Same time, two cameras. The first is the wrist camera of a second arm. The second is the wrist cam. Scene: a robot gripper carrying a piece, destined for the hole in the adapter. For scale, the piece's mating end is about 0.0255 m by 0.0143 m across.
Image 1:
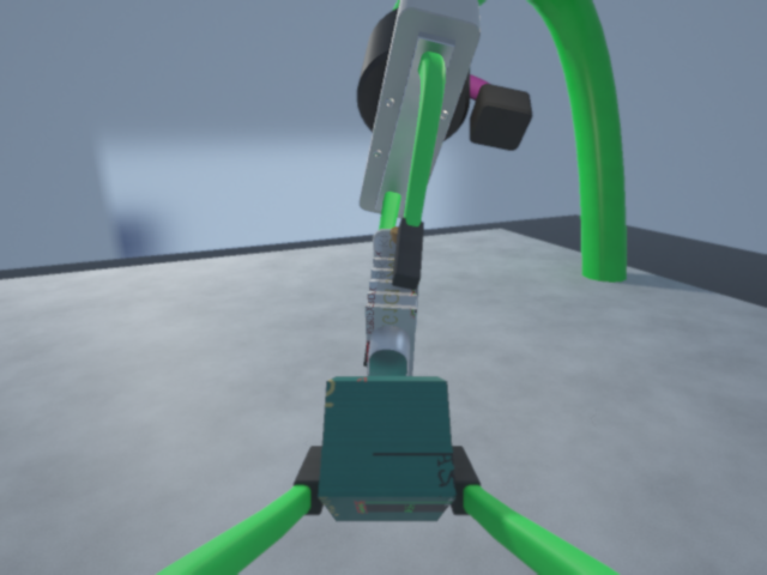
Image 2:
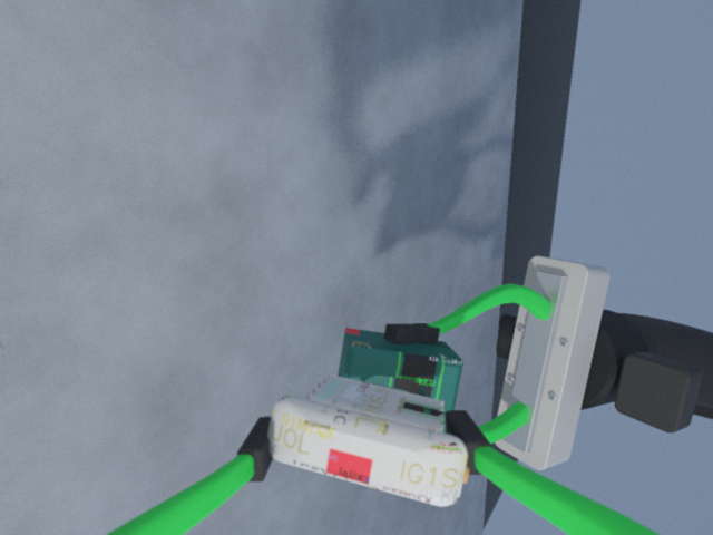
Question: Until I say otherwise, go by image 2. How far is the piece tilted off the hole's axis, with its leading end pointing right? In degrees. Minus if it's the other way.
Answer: 12
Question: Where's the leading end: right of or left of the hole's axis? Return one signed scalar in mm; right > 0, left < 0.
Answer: -3.7
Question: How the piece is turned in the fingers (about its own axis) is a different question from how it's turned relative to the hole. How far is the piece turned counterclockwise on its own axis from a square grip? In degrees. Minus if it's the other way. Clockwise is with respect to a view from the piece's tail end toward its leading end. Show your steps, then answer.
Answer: Across its leading end, its midline runs from [354, 396] to [414, 410]
Square in the fingers, that would run from [354, 402] to [414, 403]
So it's rolled about 12° clockwise
=> -12
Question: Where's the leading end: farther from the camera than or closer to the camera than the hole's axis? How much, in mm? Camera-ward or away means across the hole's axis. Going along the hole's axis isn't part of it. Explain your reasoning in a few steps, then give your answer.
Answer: Image 2: leading end at [384, 403], hole at [391, 397]
Image 1: leading end at [388, 371], hole at [379, 406]
Let g be the gap along the axis, d the offset away from image 2's camera, and s the offset to the right in image 2
s ≈ -3.7 mm
In image 2 it looks 0.9 mm out along the axis: 0.41 g + 0.91 d + 0.02 s = 0.9
In image 1 it looks 11.9 mm out along the axis: 0.95 g + 0.15 d + 0.28 s = 11.9
Solving: g = 14.5 mm, d = -5.5 mm
=> 5.5 mm closer
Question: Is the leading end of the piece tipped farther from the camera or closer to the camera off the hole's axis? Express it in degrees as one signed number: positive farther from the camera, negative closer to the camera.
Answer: 12
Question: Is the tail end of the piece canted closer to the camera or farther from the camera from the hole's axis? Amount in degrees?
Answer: 12 deg closer
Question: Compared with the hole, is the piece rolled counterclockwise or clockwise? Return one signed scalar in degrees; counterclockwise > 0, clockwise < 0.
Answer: -1
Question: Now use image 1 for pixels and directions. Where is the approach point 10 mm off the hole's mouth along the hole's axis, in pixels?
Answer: [379, 377]
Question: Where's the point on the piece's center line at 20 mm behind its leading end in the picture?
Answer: [392, 330]
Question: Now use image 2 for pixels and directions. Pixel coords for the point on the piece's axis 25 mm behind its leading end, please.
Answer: [374, 424]
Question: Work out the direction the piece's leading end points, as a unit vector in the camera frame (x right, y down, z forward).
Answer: [0.19, 0.02, 0.98]
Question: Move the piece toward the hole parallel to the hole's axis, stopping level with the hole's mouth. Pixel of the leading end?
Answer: [379, 388]
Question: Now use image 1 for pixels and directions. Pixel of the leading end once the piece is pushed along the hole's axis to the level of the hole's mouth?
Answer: [388, 411]
